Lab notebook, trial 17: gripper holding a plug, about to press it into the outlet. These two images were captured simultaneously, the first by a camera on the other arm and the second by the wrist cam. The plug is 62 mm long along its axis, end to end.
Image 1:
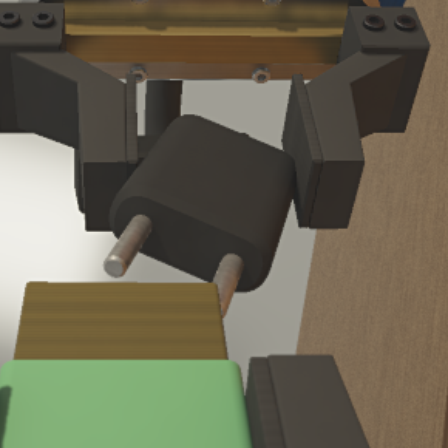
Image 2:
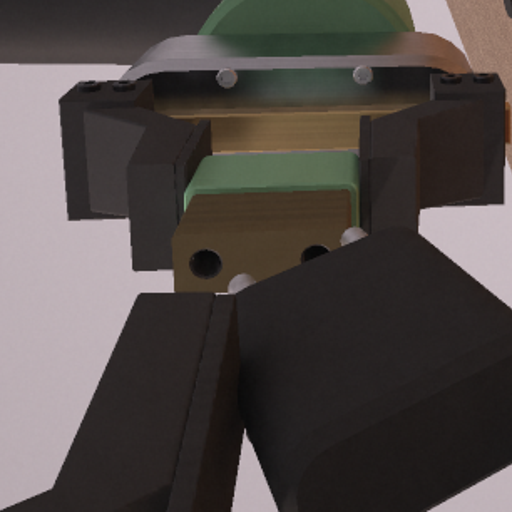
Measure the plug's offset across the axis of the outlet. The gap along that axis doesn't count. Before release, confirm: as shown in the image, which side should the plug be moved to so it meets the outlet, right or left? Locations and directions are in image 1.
Left

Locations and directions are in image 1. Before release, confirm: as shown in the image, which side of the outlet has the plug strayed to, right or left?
Right

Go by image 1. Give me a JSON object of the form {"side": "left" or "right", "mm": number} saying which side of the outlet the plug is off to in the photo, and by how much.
{"side": "right", "mm": 7.0}

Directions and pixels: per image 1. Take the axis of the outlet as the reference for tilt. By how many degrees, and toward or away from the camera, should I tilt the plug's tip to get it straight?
7 degrees, away from the camera.

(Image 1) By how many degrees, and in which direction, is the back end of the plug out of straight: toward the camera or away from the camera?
7°, away from the camera

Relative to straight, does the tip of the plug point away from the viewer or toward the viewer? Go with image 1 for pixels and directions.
toward

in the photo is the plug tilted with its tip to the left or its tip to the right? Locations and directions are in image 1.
left

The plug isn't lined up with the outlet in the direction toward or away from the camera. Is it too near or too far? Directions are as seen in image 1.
Too far

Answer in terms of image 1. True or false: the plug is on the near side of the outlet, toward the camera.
False

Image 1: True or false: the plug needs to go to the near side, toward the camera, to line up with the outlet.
True
